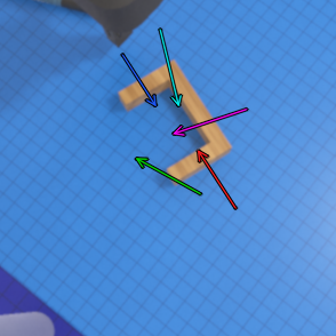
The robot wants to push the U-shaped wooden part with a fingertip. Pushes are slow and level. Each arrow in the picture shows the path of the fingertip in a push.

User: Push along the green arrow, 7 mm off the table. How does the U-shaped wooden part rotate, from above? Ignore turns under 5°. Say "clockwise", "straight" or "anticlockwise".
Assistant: clockwise

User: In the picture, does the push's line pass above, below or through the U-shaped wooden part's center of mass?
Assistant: Below it

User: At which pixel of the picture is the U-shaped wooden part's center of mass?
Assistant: (182, 118)

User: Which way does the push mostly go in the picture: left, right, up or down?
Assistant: left

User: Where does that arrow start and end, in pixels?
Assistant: From (200, 193) to (136, 158)
